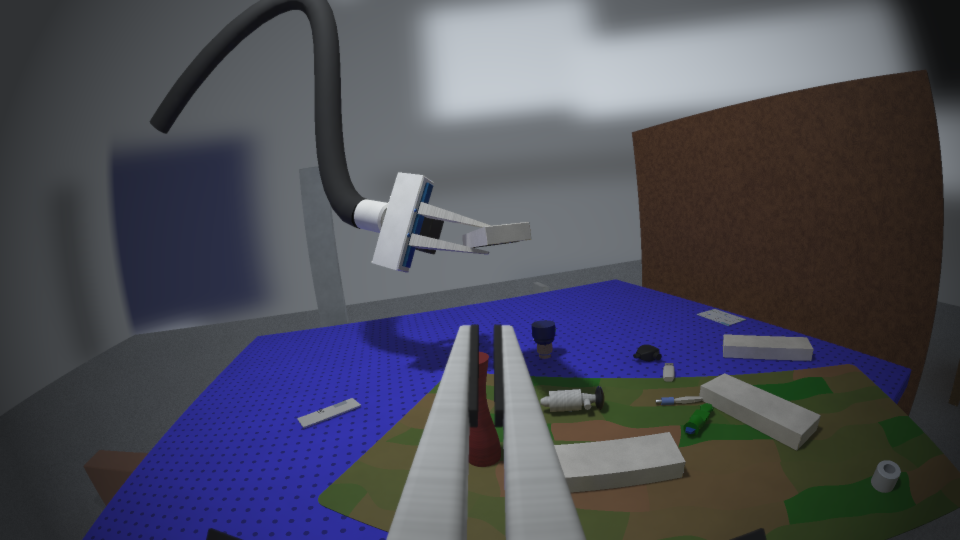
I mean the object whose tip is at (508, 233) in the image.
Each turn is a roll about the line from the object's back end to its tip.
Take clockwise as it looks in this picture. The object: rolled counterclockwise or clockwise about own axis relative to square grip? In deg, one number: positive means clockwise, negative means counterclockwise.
-23
